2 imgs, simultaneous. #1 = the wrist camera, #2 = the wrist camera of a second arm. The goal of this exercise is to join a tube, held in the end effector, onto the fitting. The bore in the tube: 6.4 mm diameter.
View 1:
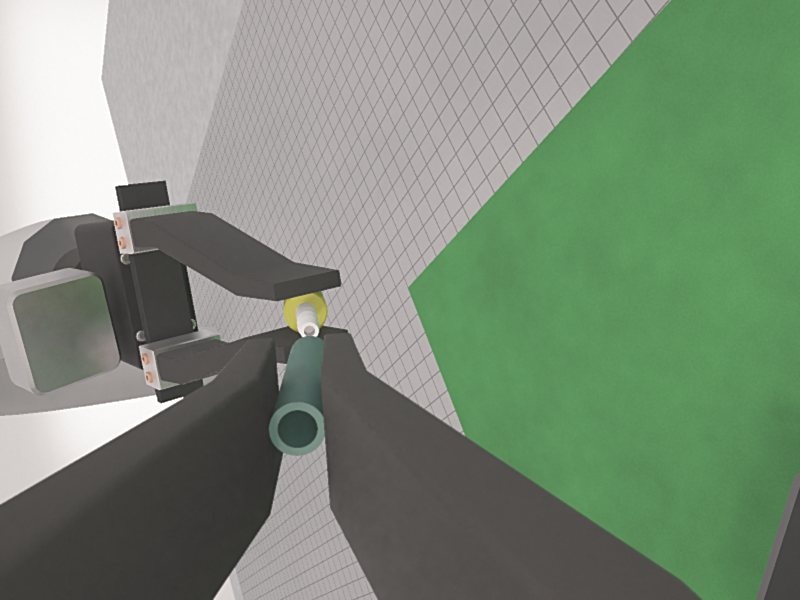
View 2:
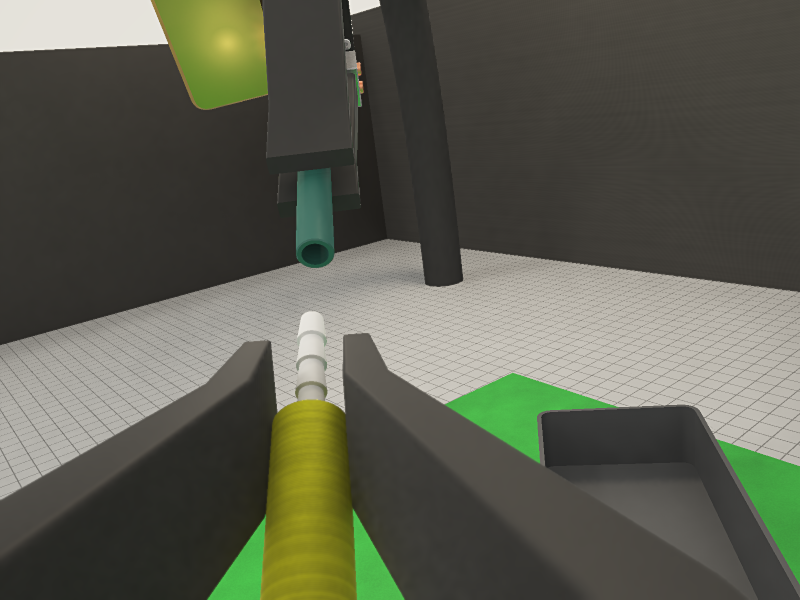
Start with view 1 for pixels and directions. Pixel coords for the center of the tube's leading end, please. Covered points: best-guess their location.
[310, 354]
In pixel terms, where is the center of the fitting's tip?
[309, 331]
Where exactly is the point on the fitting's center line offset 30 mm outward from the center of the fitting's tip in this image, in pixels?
[314, 358]
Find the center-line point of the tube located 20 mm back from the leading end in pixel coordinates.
[306, 378]
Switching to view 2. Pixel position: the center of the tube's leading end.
[315, 254]
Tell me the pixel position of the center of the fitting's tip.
[312, 319]
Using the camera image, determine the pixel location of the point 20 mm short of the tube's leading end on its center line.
[314, 204]
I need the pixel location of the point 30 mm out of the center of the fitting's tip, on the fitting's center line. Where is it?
[313, 240]
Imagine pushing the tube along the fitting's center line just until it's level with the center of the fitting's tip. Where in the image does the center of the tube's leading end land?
[314, 316]
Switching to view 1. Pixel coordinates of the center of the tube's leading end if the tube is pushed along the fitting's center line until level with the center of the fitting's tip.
[306, 334]
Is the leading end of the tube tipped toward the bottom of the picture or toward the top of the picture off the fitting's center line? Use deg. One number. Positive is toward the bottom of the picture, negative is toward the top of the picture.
0
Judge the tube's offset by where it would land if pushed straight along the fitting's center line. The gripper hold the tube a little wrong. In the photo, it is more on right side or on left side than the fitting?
Left side
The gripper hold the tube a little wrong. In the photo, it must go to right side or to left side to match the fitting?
Right side
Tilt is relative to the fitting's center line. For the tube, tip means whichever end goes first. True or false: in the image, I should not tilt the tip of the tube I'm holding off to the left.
False
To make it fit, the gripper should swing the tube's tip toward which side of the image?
Left
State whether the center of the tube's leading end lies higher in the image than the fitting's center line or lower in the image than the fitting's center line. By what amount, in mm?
lower, 0.7 mm
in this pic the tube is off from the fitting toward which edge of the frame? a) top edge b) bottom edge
b
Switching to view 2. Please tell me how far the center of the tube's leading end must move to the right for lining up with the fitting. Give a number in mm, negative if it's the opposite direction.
-0.6
